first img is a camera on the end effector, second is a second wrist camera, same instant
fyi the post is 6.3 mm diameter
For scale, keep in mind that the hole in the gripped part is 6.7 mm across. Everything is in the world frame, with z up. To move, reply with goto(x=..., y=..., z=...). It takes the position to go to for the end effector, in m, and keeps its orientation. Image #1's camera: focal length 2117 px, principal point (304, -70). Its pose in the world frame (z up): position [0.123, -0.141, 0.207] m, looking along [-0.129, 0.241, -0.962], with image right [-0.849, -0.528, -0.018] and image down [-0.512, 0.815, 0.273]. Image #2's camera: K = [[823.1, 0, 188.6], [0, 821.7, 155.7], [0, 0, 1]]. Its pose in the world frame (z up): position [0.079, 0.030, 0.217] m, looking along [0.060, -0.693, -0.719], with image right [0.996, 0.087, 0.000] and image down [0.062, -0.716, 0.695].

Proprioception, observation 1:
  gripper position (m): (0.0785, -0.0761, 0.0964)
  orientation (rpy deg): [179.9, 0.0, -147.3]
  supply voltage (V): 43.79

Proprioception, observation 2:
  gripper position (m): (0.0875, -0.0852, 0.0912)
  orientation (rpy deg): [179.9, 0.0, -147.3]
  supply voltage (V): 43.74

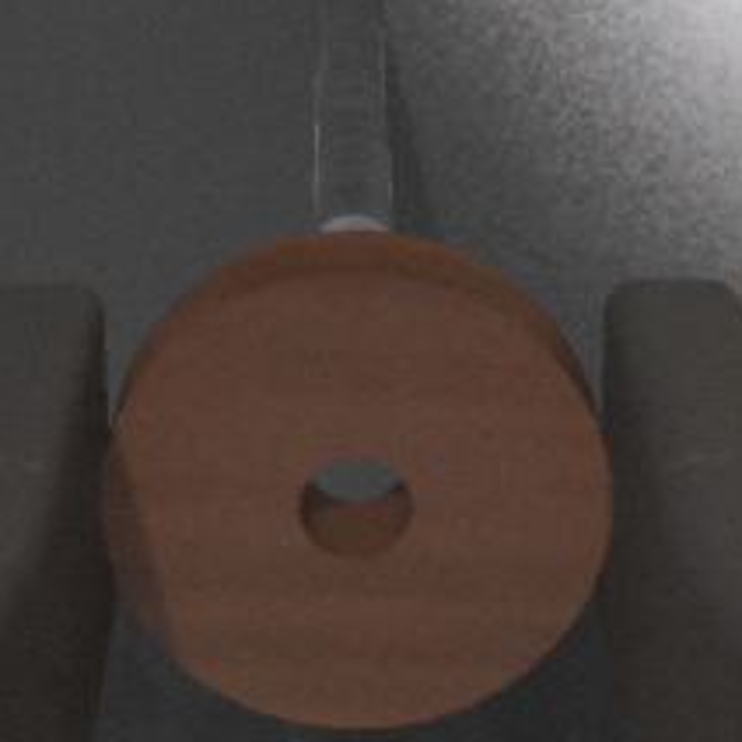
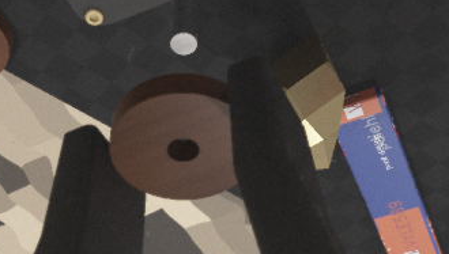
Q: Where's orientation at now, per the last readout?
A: [179.9, 0.0, -147.3]

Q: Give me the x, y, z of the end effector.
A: (0.0875, -0.0852, 0.0912)

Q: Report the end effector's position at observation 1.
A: (0.0785, -0.0761, 0.0964)

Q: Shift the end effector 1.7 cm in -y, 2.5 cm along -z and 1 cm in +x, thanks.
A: goto(x=0.0975, y=-0.1022, z=0.0662)
